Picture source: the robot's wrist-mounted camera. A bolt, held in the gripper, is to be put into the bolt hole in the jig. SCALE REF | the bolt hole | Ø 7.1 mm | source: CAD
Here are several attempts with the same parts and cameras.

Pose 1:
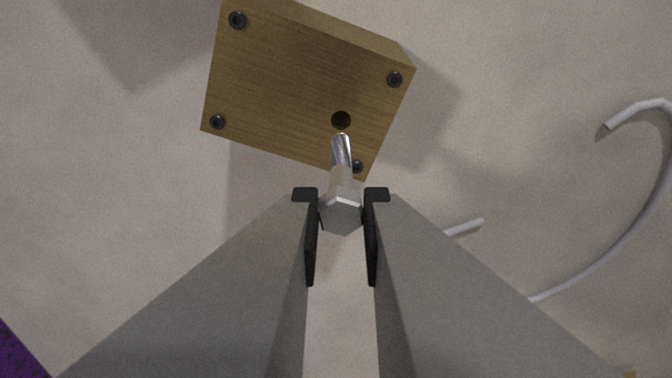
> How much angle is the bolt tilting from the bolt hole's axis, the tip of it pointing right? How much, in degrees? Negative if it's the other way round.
0
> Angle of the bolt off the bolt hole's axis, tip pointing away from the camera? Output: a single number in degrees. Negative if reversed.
0
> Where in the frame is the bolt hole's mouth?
(340, 120)
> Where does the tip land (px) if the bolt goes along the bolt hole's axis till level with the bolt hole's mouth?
(340, 120)
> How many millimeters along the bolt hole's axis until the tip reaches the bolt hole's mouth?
17 mm

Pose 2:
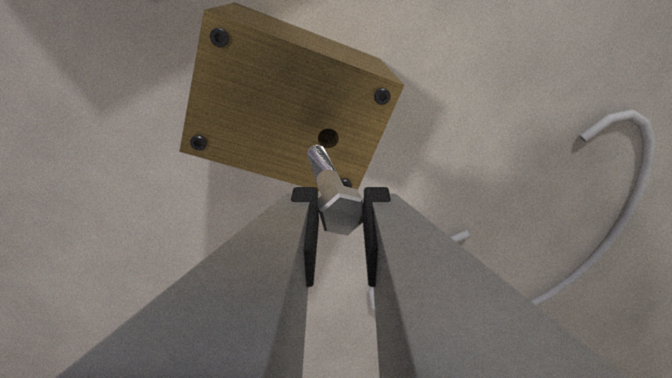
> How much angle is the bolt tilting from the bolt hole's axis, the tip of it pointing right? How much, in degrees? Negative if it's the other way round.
-8
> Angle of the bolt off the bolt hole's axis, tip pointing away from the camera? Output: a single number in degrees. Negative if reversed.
4
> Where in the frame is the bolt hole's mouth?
(328, 138)
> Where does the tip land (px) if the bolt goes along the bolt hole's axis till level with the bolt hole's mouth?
(316, 139)
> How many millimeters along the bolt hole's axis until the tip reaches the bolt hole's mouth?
12 mm

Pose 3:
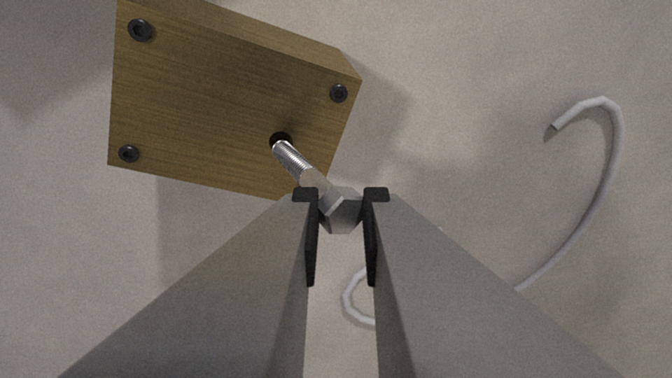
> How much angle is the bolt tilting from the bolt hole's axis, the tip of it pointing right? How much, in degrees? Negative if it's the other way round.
-20
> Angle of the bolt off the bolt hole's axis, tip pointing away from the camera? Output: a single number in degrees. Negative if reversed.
2
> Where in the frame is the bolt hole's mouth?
(280, 142)
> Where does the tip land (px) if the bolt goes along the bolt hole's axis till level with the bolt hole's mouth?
(281, 146)
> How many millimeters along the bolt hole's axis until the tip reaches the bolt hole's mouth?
2 mm
